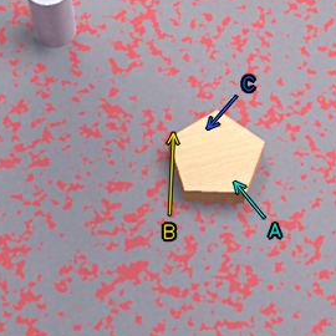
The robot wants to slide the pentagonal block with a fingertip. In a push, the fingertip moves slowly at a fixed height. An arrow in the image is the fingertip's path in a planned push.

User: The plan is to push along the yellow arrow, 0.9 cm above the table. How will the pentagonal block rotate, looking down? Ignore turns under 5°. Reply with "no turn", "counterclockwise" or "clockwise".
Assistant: clockwise
